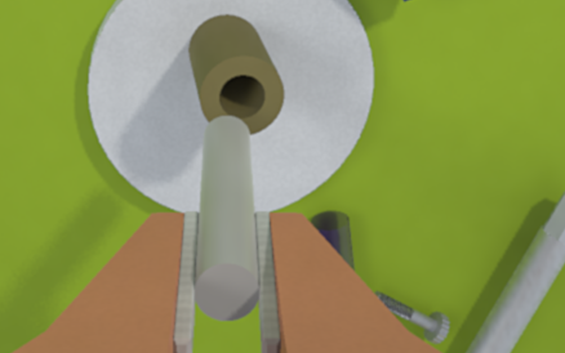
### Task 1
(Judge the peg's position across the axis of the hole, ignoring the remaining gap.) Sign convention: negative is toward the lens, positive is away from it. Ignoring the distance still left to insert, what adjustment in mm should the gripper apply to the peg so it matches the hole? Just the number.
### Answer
-3.7
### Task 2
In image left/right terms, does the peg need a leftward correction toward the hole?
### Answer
No
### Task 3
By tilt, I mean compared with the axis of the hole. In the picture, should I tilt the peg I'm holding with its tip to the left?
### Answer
Yes
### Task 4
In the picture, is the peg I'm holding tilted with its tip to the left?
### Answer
No
